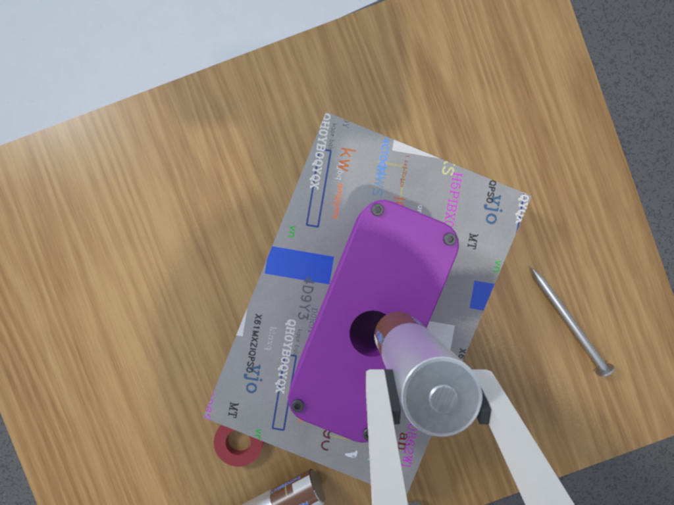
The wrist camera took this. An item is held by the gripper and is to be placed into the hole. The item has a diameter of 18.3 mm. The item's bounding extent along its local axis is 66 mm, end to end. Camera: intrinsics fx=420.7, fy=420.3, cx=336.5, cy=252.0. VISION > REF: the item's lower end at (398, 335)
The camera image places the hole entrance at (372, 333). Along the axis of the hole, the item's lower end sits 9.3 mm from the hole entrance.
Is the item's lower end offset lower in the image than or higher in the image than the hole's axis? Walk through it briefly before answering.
Tip at (398, 335), hole at (372, 333)
Gap along the axis ≈ 9.3 mm
Pushed straight in, it lands at (395, 330)
Its miss has a component of 3.6 px up in the image
Scale that way ≈ 2.47 px/mm
Offset = 3.6 / 2.47 = 1.5 mm
Final answer: higher

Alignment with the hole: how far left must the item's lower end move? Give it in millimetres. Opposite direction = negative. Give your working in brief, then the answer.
Tip at (398, 335), hole at (372, 333)
Gap along the axis ≈ 9.3 mm
Pushed straight in, it lands at (395, 330)
Its miss has a component of 22.3 px right
Scale that way ≈ 2.49 px/mm
Offset = 22.3 / 2.49 = 9.0 mm
Final answer: 9.0

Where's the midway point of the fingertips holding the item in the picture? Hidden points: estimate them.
(427, 375)

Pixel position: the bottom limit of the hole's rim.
(372, 356)

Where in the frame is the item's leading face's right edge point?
(422, 335)

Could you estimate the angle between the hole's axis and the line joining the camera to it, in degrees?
13 deg

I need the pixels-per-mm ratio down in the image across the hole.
2.5

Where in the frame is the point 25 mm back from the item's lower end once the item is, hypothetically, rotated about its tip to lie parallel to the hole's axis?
(410, 352)
